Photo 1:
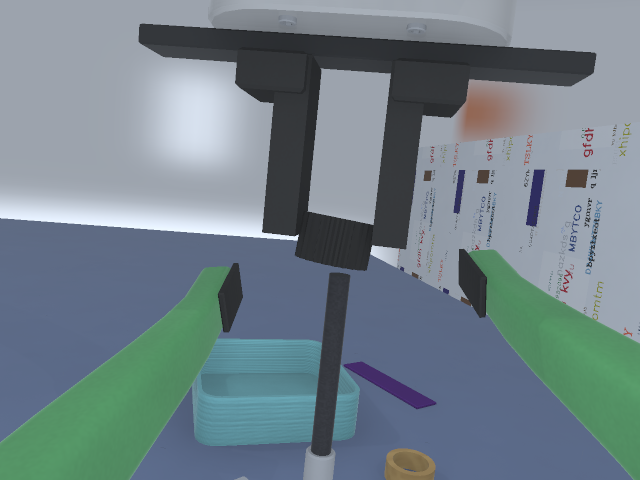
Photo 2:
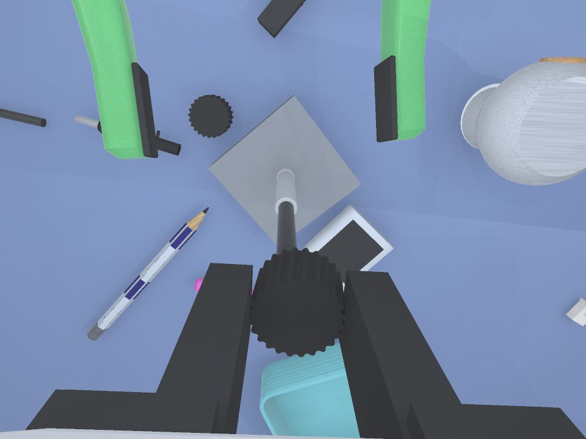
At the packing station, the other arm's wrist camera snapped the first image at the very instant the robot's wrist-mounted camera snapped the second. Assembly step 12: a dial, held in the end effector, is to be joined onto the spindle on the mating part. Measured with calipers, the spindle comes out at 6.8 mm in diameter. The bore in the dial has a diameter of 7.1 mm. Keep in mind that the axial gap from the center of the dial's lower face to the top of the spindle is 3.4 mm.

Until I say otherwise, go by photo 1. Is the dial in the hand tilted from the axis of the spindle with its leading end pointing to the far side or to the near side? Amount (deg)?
near side, 4°
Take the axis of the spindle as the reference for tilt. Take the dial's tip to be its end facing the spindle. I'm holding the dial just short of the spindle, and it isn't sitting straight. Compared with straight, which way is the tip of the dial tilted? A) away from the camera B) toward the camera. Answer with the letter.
B
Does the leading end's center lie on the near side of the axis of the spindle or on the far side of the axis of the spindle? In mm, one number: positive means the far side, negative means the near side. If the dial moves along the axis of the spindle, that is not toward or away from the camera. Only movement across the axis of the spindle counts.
1.2
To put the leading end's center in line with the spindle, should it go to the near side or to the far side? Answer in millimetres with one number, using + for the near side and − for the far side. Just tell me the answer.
1.2
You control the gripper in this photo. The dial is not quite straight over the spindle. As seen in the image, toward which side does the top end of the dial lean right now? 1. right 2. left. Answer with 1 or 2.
1
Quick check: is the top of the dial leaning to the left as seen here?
No.
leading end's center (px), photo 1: (330, 262)
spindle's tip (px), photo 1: (339, 274)
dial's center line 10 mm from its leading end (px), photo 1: (337, 231)
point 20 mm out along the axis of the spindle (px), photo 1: (346, 211)
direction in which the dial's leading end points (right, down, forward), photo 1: [-0.20, 0.98, 0.05]
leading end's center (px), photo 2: (299, 285)
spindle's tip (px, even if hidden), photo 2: (287, 275)
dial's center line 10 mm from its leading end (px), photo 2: (297, 307)
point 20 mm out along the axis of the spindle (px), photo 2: (287, 318)
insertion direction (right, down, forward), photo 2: [-0.02, -0.35, 0.94]
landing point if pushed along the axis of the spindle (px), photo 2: (299, 278)
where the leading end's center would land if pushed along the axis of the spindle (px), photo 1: (329, 272)
